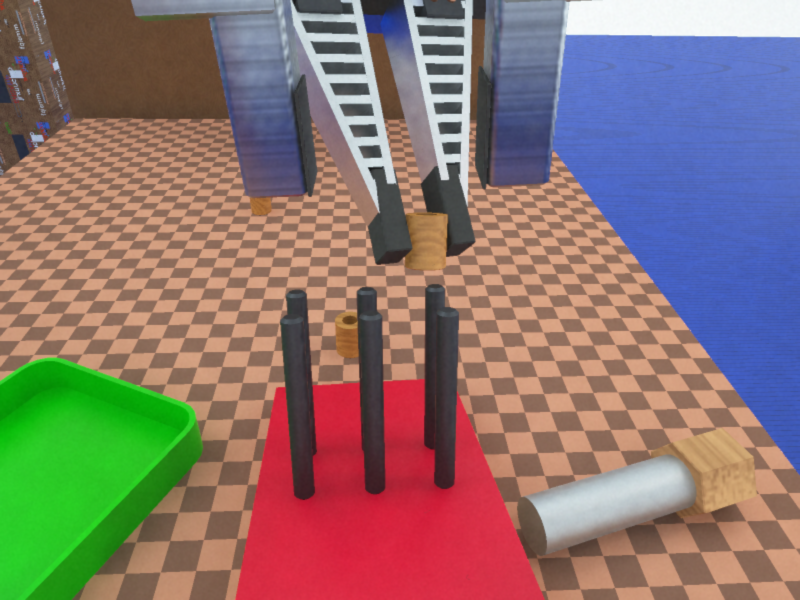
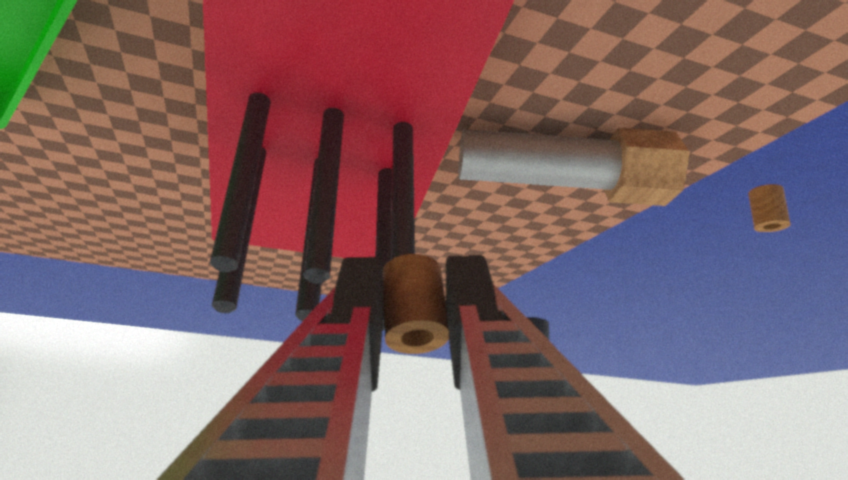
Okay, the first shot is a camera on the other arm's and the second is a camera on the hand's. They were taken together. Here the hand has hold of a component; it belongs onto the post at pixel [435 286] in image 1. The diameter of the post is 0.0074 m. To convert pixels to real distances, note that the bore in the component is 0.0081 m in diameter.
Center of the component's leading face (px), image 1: (425, 266)
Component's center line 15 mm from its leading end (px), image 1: (426, 227)
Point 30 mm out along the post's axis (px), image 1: (436, 203)
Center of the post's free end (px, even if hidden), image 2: (403, 289)
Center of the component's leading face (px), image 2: (411, 271)
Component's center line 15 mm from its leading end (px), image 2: (415, 320)
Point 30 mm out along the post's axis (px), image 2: (403, 390)
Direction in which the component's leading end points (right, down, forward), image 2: [-0.08, -0.76, 0.64]
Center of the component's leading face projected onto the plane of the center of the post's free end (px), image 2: (411, 262)
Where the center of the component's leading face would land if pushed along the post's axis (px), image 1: (425, 274)
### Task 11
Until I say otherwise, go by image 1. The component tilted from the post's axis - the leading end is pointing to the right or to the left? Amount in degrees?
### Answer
1 degree left
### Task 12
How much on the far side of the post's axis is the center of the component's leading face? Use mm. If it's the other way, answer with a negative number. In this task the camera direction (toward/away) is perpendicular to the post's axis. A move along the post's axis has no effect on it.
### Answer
14
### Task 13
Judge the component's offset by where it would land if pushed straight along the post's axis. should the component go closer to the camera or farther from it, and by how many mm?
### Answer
closer to the camera, 14 mm
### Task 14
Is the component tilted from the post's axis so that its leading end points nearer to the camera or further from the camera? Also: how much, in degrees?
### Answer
6 degrees nearer
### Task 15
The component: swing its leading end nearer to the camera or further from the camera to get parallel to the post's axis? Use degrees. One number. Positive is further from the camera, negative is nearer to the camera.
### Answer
6
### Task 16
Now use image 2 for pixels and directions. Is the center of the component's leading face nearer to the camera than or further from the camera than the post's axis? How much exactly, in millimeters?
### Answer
15 mm nearer
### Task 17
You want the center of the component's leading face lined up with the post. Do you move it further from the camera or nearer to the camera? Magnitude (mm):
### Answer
15 mm further
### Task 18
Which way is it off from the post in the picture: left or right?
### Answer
Right
